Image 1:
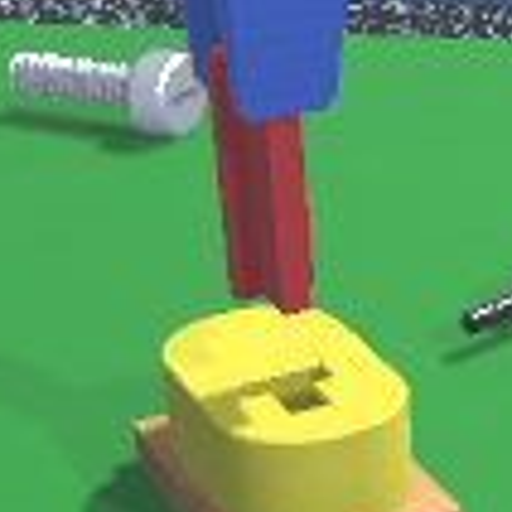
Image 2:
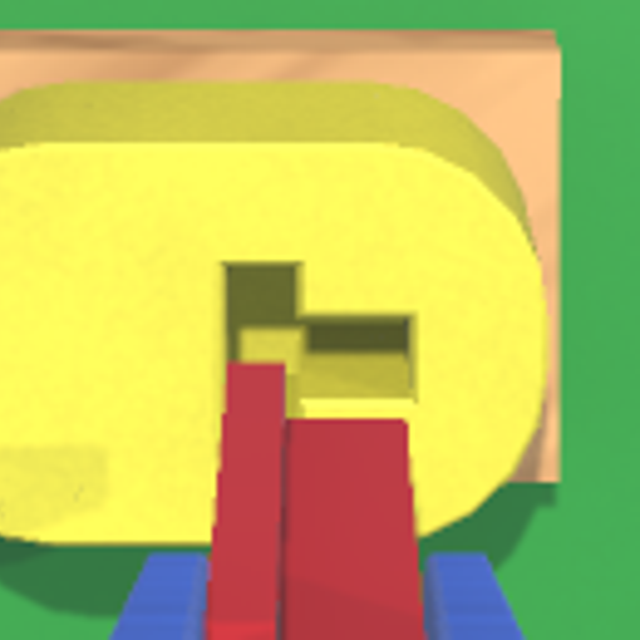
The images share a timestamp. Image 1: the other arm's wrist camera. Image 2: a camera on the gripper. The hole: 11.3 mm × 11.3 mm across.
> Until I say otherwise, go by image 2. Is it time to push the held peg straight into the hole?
Yes. It's lined up and straight, so push it straight in.
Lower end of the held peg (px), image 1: (282, 298)
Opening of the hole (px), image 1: (292, 389)
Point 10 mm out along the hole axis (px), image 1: (286, 315)
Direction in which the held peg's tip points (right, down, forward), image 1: [0.08, 0.84, 0.53]
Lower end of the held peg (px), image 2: (317, 449)
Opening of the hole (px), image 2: (317, 360)
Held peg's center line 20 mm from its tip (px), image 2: (317, 621)
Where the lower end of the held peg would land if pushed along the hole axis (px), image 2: (317, 365)
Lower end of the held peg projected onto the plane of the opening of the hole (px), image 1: (290, 390)
